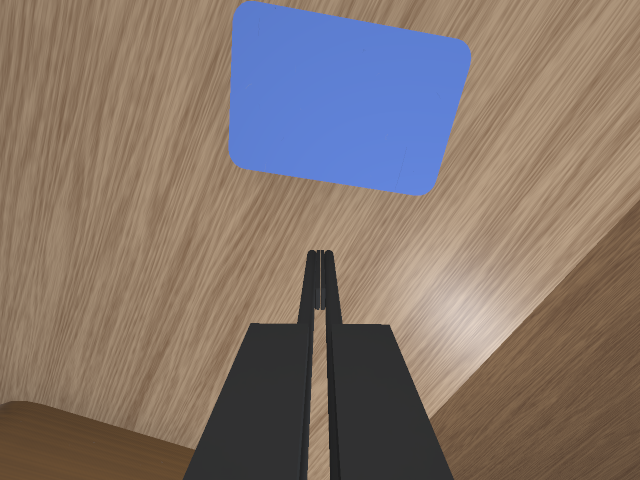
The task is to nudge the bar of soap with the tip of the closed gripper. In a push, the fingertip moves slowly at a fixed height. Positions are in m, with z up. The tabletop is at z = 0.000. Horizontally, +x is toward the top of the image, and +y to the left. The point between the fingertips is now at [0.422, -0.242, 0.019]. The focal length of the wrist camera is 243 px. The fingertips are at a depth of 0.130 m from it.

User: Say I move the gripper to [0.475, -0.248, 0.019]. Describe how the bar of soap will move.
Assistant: It slides along with almost no turn.

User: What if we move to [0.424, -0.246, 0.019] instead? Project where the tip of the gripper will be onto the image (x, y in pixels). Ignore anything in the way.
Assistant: [329, 255]
